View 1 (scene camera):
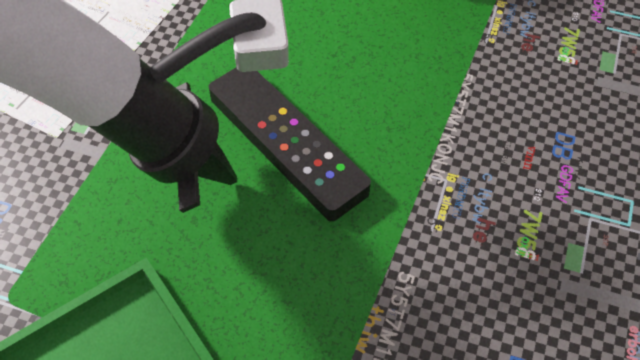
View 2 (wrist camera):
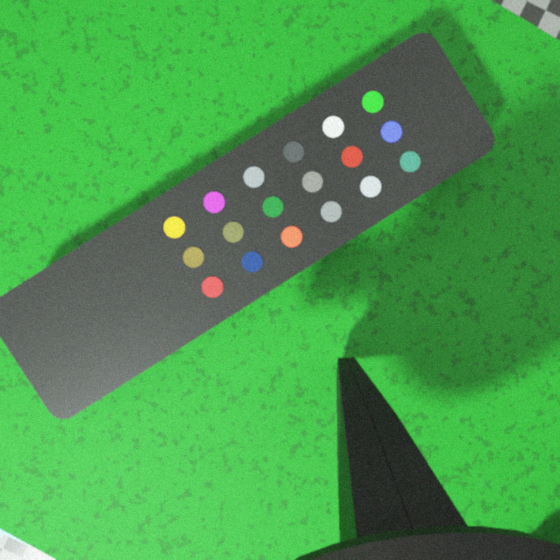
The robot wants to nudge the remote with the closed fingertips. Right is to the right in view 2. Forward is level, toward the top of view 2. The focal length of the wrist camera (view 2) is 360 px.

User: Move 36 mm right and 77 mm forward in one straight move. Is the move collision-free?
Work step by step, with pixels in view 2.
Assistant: Path of the gripper's tip: (344, 363) to (439, 162)
Height above the table: 5 mm to 5 mm
After 65 mm, a finger hits the remote at (412, 199).
Answer: No

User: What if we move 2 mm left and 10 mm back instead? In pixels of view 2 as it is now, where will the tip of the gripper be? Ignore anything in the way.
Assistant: (338, 389)

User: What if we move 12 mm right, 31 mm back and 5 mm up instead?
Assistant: (380, 450)

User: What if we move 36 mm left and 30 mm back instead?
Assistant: (251, 442)

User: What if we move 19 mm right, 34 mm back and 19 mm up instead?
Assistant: (413, 480)
